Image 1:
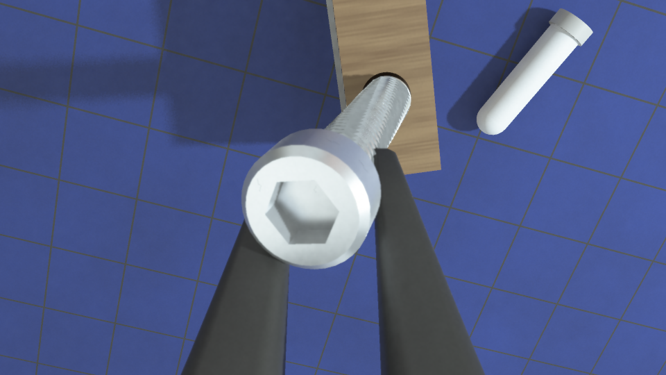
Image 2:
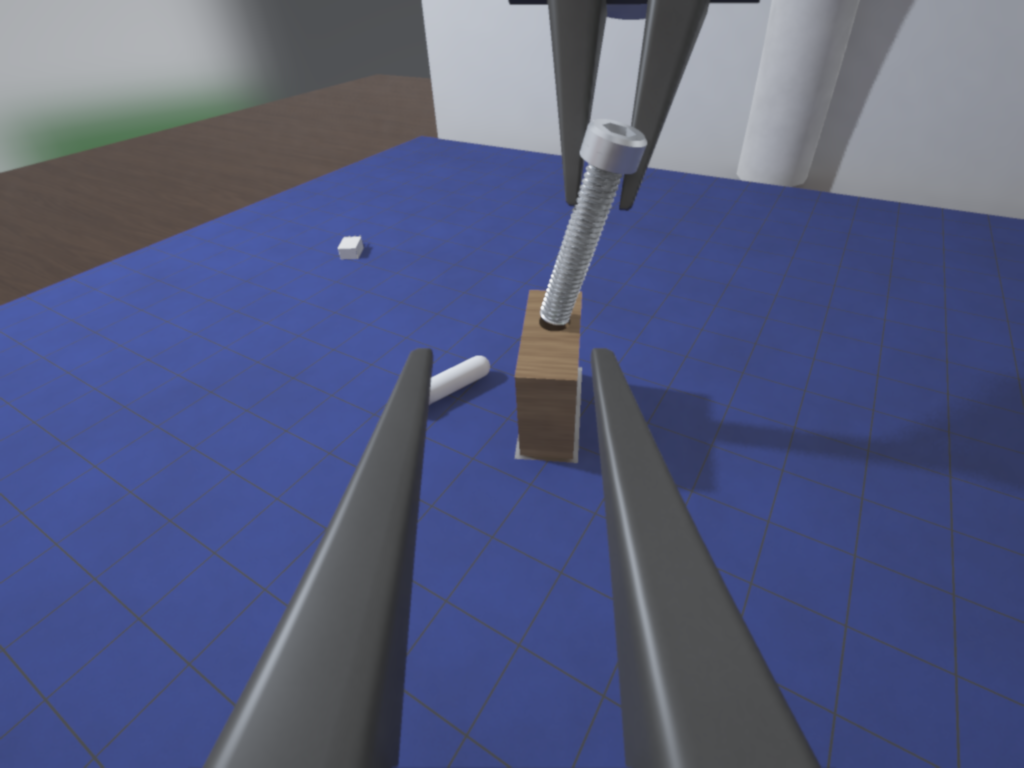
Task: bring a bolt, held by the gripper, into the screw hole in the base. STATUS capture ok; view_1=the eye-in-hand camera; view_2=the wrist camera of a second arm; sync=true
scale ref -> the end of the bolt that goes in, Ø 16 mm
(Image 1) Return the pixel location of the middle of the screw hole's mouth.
[386, 97]
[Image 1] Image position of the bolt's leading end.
[387, 99]
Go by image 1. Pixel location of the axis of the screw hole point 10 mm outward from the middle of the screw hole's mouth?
[388, 101]
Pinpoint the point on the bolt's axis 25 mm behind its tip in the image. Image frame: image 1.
[373, 117]
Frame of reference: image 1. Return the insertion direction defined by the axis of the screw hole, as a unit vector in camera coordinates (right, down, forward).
[0.00, -0.28, 0.96]
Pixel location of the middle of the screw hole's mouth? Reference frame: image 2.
[554, 321]
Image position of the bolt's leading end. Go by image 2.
[554, 316]
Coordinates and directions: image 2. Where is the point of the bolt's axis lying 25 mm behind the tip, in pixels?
[568, 275]
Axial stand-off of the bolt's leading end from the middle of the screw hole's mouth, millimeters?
3.2 mm
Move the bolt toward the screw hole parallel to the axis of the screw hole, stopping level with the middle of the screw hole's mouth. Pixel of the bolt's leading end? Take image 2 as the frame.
[554, 321]
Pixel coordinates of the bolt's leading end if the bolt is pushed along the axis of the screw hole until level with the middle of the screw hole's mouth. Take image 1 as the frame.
[387, 97]
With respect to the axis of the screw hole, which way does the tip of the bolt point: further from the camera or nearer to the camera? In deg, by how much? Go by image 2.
Nearer, 2.3 deg
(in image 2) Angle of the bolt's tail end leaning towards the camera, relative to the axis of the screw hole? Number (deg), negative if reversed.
-2.3
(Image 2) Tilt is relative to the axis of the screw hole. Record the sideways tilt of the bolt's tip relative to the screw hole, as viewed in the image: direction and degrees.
Left, 15.5°
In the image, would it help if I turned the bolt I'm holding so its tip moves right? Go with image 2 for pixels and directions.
Yes
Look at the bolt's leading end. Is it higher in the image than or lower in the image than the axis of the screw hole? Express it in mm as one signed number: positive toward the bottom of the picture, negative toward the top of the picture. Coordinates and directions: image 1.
+0.2
